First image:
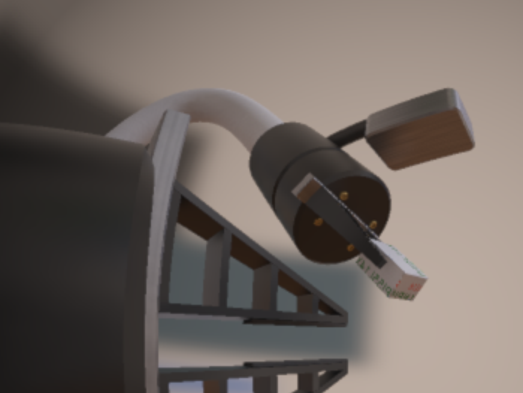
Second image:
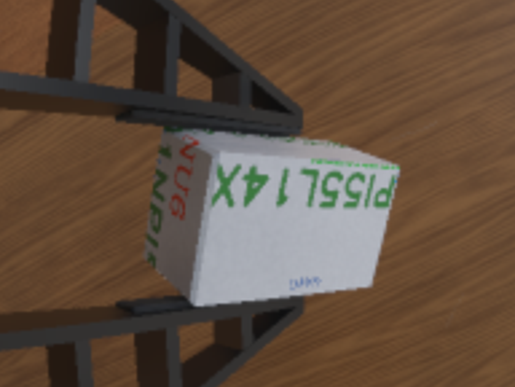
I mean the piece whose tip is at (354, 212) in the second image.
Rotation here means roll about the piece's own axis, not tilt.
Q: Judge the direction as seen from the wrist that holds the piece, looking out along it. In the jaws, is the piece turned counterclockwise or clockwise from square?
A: clockwise
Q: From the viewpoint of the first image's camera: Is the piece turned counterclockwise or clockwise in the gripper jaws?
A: counterclockwise
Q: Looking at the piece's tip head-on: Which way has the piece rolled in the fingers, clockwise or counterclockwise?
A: counterclockwise
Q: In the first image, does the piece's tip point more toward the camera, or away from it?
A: toward
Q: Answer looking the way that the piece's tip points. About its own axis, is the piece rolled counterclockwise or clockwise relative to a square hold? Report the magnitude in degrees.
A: clockwise, 19°
